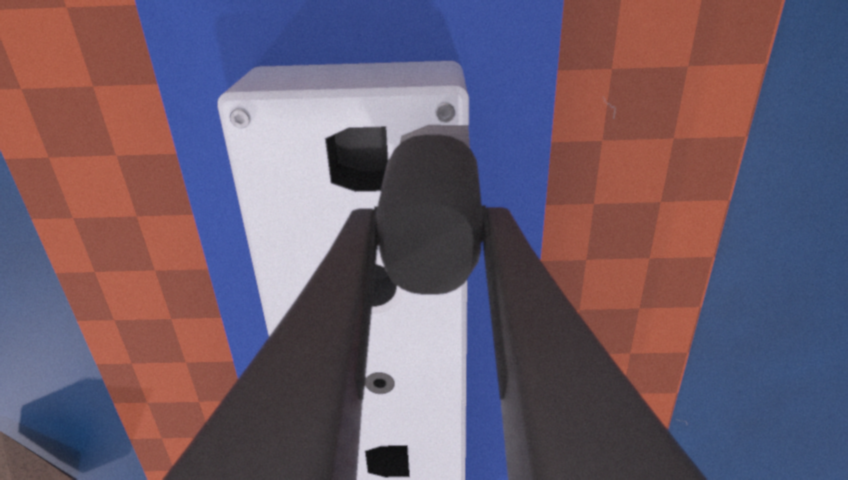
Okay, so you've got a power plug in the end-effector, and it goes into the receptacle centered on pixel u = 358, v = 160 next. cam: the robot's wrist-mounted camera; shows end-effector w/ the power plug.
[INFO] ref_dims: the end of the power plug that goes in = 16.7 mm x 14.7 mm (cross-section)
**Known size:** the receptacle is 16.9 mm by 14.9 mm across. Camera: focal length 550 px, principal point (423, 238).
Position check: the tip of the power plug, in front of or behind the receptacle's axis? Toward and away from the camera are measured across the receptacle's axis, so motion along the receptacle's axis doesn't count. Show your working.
Tip at (434, 159), receptacle at (358, 160)
Gap along the axis ≈ 8.4 mm
Pushed straight in, it lands at (434, 146)
Its miss has a component of 25.5 px toward the viewer
Scale that way ≈ 3.89 px/mm
Offset = 25.5 / 3.89 = 6.6 mm
Answer: in front
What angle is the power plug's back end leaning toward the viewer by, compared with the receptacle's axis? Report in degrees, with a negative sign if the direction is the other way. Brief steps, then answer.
If it were straight, the power plug would be seen about 22° from end-on
It's seen about 23° from end-on
Its back end leans 23 - 22 = 1° away from the viewer, so its tip points toward the viewer
Answer: -1
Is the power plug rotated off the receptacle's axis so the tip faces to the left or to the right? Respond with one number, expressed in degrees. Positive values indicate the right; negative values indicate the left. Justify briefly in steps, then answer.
Tip at (434, 159)
30 mm back along its center line: (430, 226)
If it were straight, that would be at (435, 223)
The difference has a component of 5.1 px to the left
At about 5.55 px/mm, that's 5.1 / 5.55 = 0.9 mm
Its back end leans asin(0.9 / 30) = 2° that way, so its tip points to the right
Answer: 2
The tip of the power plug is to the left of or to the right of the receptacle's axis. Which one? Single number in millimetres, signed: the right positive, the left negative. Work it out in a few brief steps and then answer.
Tip at (434, 159), receptacle at (358, 160)
Gap along the axis ≈ 8.4 mm
Pushed straight in, it lands at (434, 146)
Its miss has a component of 73.5 px to the right
Scale that way ≈ 4.16 px/mm
Offset = 73.5 / 4.16 = 17.7 mm
Answer: 17.7
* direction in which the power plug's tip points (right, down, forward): [0.04, -0.52, 0.85]
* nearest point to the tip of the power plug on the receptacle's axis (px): (354, 174)
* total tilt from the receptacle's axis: 2°
